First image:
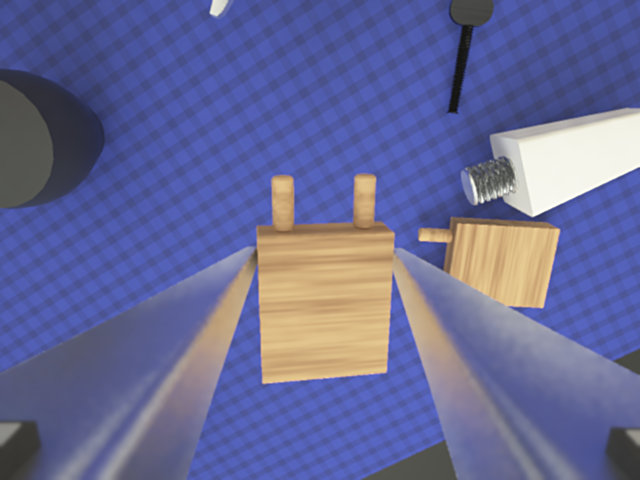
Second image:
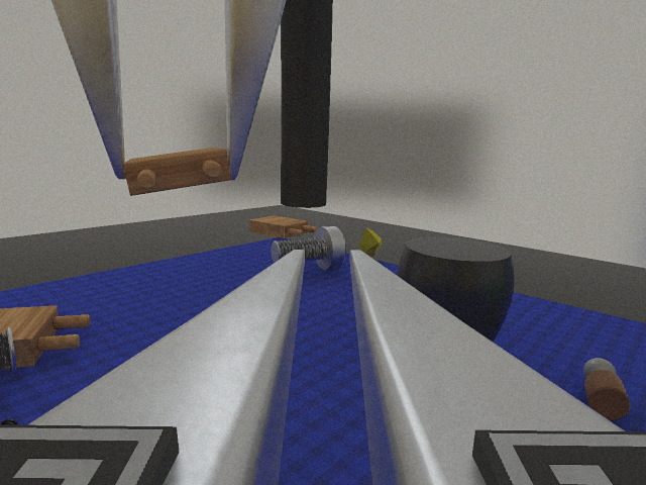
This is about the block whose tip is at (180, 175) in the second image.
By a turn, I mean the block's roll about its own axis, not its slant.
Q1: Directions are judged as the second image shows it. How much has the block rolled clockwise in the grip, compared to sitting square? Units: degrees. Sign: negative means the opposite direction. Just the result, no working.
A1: -9

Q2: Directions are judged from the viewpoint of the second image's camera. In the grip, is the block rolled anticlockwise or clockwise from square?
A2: anticlockwise

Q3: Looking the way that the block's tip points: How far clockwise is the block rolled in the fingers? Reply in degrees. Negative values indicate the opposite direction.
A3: 9

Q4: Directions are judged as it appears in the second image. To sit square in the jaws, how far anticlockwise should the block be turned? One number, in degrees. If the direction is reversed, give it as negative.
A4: -9
